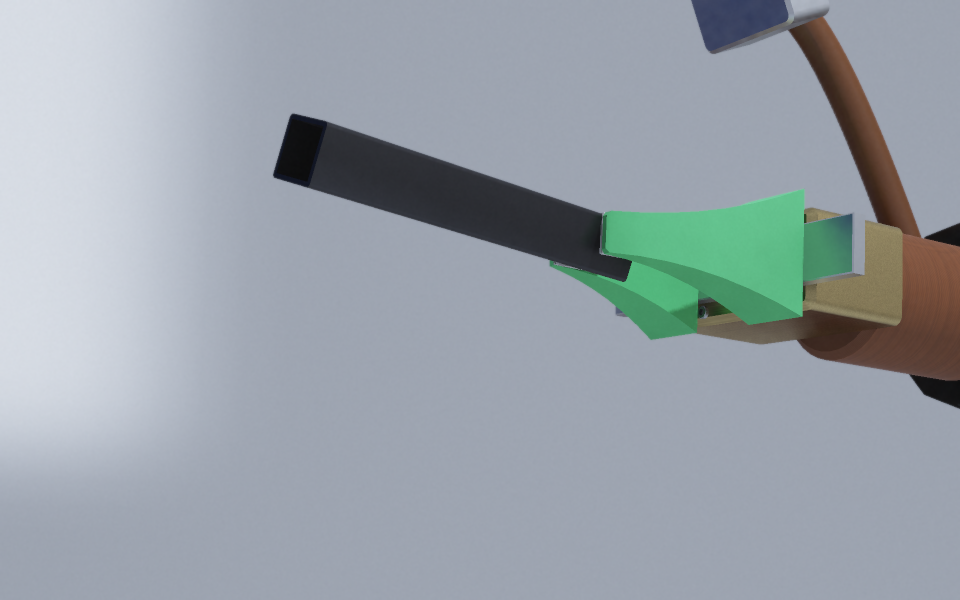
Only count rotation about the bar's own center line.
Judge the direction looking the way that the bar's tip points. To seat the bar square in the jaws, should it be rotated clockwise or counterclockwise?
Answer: clockwise
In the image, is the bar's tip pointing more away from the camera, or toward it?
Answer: toward
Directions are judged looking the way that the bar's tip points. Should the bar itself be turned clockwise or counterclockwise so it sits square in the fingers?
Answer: clockwise
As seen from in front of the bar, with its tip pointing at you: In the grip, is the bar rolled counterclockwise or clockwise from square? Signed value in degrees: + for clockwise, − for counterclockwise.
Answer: 18
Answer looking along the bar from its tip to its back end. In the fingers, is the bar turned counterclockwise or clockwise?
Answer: clockwise
